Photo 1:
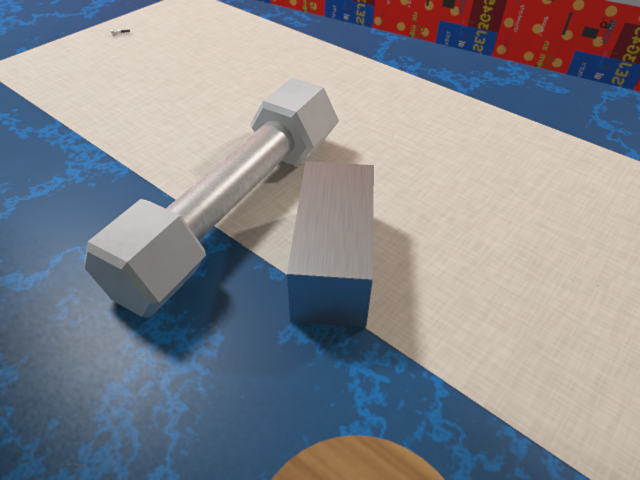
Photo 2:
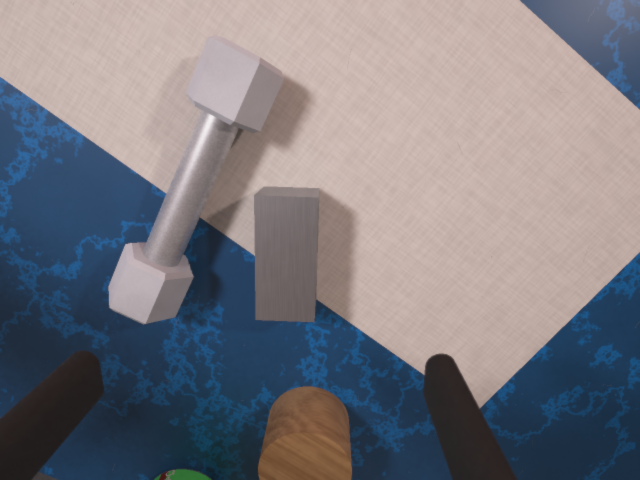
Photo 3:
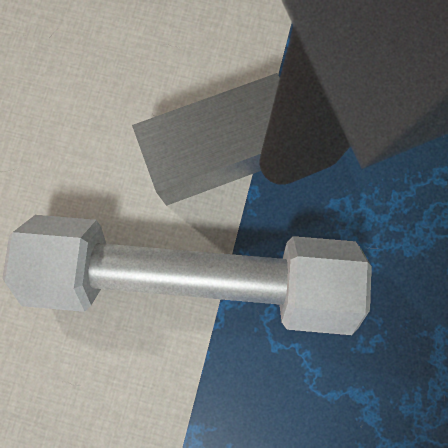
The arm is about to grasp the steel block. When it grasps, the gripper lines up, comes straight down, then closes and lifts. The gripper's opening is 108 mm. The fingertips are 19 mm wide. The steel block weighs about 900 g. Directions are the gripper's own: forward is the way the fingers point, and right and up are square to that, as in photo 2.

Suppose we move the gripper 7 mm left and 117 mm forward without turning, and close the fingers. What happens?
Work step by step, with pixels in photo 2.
Open fingertips: (194, 262) and (370, 263)
Their height above the table: 40 mm
Way in: clear.
Between the pads: nothing. They close 3 mm short of it.
Answer: The fingers miss it, and close on air.

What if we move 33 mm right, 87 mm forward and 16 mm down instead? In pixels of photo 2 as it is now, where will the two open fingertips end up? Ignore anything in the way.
(250, 307) and (447, 308)

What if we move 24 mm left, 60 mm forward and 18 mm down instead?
(126, 335) and (345, 337)

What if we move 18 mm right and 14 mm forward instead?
(170, 353) and (463, 355)

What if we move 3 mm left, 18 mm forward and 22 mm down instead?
(129, 395) and (401, 398)
